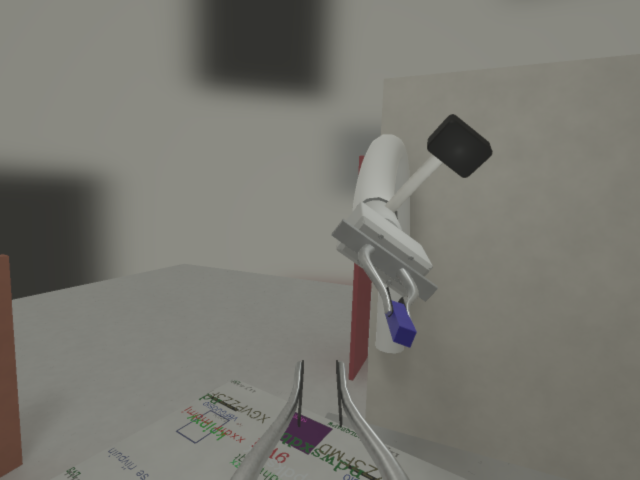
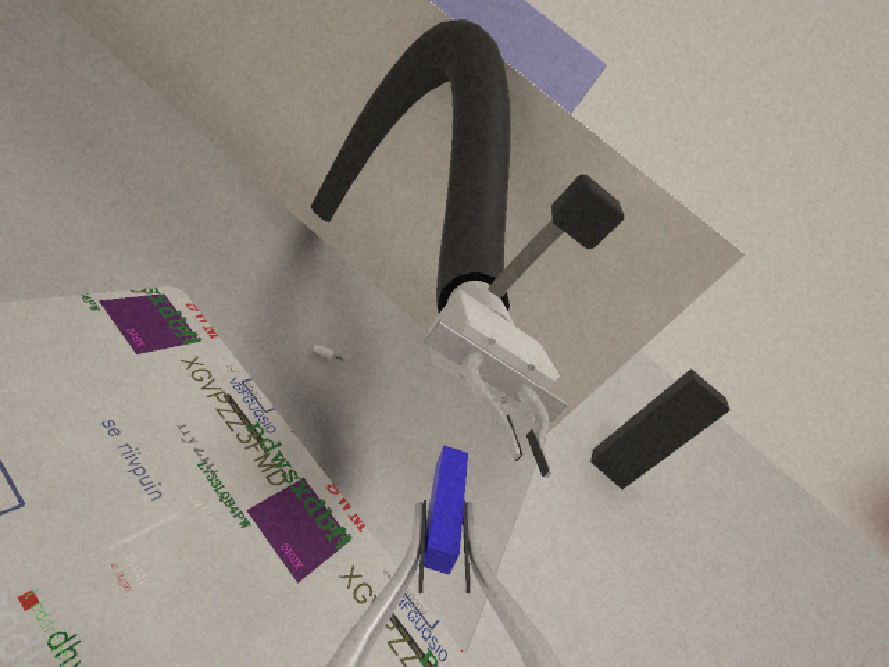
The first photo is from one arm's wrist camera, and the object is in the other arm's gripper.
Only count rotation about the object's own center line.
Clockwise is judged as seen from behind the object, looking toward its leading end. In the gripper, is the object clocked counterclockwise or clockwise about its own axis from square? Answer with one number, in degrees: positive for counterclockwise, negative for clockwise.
-17
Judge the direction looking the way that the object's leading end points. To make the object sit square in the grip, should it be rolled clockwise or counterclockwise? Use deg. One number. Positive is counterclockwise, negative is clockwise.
+17
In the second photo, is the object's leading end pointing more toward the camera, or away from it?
Away
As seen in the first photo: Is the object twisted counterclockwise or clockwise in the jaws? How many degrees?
Counterclockwise, 17 degrees
